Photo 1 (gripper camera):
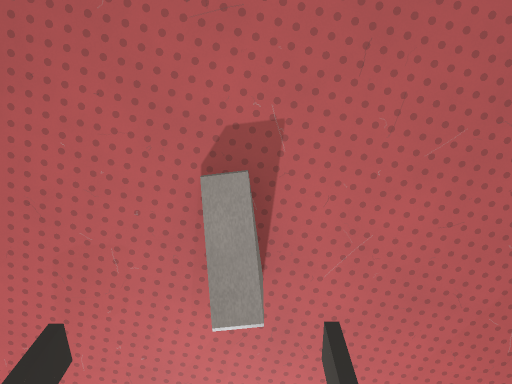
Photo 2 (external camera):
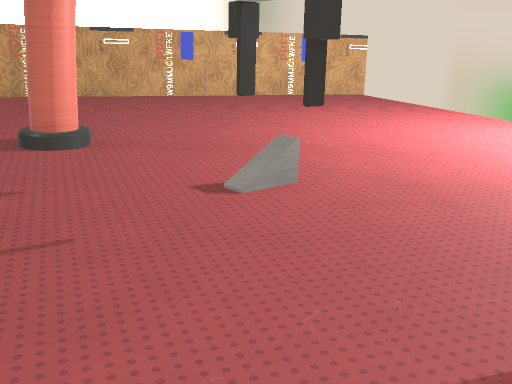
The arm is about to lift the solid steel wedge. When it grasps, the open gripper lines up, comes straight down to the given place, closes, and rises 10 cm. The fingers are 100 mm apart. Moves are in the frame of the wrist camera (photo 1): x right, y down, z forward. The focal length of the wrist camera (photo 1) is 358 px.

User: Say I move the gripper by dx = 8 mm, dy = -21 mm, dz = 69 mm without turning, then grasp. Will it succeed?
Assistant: Yes

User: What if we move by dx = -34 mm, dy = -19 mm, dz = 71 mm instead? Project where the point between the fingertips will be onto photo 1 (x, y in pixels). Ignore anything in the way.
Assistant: (157, 258)

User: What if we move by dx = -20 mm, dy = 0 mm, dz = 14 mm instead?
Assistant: (155, 325)

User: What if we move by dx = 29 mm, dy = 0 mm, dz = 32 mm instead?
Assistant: (267, 311)

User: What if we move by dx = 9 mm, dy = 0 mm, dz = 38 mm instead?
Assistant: (225, 308)

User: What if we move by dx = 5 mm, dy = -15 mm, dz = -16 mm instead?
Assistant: (202, 315)

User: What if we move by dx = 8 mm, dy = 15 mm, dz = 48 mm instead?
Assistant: (225, 329)

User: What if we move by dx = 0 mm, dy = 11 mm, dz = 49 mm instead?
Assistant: (211, 322)

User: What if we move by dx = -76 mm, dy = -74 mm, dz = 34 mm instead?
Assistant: (52, 159)
